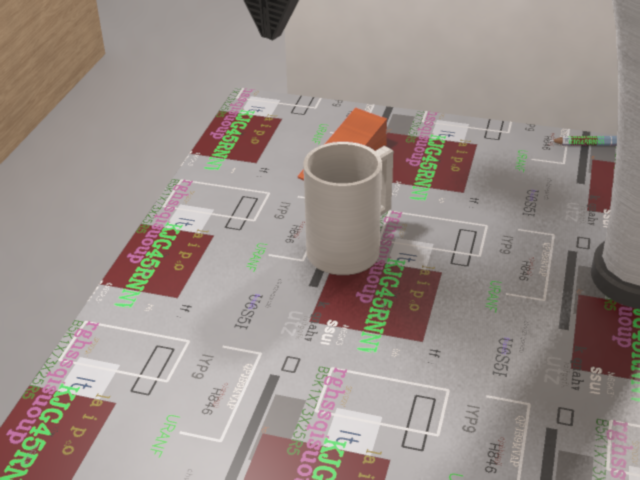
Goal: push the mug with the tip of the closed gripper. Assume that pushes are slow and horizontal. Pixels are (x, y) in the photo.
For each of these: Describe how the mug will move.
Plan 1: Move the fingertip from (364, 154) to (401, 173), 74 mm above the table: It slides, and turns clockwise by about 40° (seen from above).
